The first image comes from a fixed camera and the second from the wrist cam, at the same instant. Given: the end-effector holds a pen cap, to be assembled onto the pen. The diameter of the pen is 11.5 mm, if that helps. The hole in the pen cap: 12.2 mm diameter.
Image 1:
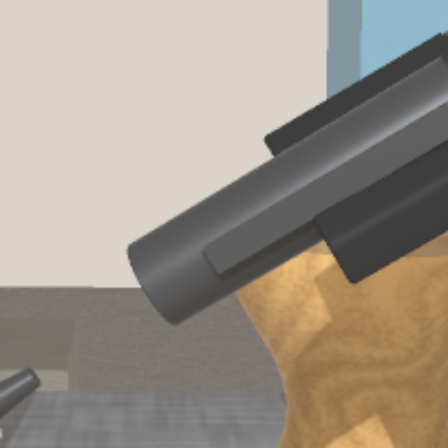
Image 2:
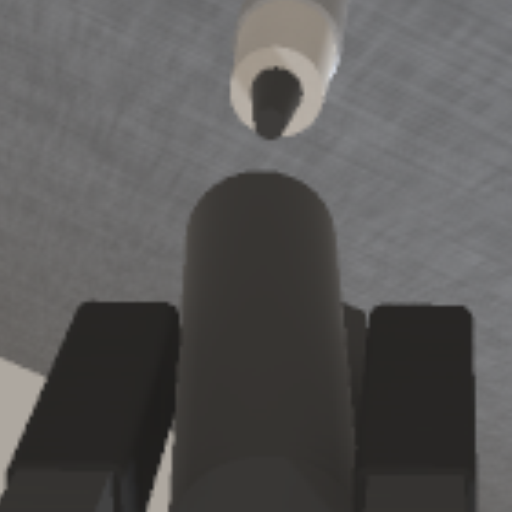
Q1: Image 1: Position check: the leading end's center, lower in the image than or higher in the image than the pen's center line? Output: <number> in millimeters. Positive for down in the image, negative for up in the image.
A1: -1.8

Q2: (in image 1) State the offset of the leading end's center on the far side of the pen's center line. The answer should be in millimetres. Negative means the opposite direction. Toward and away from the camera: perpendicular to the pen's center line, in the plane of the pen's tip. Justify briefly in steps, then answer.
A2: Image 1: leading end at [151, 285], pen at [34, 376]
Image 2: leading end at [261, 239], pen at [269, 124]
Let g be the gap along the axis, d the offset away from image 1's camera, and s the offset downward in image 1
s ≈ -1.8 mm
In image 1 it looks 22.6 mm out along the axis: 0.98 g + 0.22 d = 22.6
In image 2 it looks 1.6 mm across the axis (right is positive): -0.93 d + 0.37 s = 1.6
Solving: g = 23.6 mm, d = -2.4 mm
Answer: -2.4

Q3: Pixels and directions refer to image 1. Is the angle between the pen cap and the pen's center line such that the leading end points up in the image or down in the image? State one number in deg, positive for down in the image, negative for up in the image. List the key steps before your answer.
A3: Leading end at [151, 285]
30 mm back along its center line: [321, 185]
If it were straight, that would be at [317, 177]
The difference has a component of 8.5 px down in the image
At about 6.69 px/mm, that's 8.5 / 6.69 = 1.3 mm
Its back end leans asin(1.3 / 30) = 2° that way, so its leading end points up in the image
Answer: -2

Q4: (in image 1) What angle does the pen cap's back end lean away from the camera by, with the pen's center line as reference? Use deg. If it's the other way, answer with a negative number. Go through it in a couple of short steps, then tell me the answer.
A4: If it were straight, the pen cap would be seen about 82° from end-on
It's seen about 78° from end-on
Its back end leans 82 - 78 = 4° closer to the camera, so its leading end points farther from the camera
Answer: -4
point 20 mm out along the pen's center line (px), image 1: [140, 307]
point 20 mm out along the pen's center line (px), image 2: [253, 196]
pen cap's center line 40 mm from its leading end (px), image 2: [264, 444]
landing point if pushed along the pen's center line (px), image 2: [279, 150]
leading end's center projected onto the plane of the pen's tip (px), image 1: [25, 368]

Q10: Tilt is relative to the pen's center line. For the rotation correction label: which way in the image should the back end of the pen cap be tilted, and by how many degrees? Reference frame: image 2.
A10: Left, 5°
